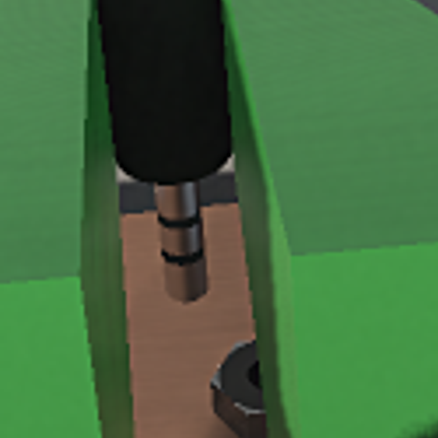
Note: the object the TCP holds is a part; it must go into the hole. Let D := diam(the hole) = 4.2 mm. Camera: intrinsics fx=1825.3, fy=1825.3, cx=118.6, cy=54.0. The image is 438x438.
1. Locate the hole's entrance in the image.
x=272, y=374
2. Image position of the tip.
x=187, y=293
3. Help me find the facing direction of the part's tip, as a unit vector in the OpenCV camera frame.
[0.10, 0.85, 0.52]
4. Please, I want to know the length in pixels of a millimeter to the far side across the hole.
8.2
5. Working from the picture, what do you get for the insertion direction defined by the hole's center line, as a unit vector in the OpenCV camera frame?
[0.10, 0.85, 0.52]
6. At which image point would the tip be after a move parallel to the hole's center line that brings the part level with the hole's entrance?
x=194, y=362
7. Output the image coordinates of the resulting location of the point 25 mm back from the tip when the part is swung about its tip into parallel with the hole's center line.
x=161, y=27
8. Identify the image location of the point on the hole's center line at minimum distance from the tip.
x=267, y=303
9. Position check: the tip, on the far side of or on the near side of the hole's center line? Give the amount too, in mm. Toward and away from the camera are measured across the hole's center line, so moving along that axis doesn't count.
Far side, 2 mm
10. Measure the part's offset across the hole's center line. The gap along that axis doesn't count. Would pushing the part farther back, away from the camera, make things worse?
Yes
